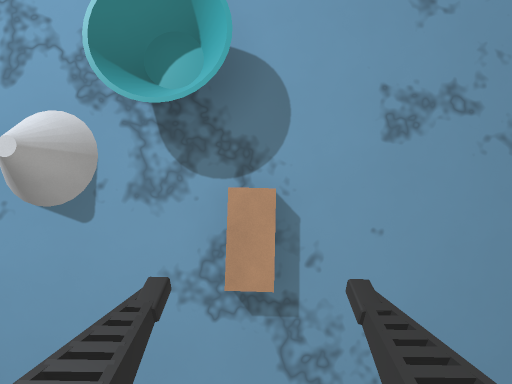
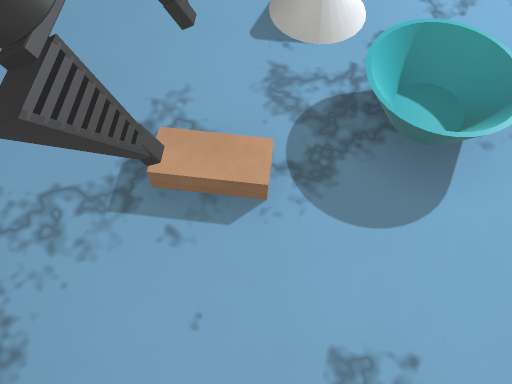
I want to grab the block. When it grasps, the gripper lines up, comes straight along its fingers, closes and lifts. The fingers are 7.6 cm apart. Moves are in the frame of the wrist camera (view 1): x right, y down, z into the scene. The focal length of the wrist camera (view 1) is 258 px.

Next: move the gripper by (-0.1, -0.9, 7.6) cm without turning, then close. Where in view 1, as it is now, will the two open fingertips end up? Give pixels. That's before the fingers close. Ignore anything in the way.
(203, 234) and (307, 235)

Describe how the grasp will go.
It's held firmly, and lifts cleanly.
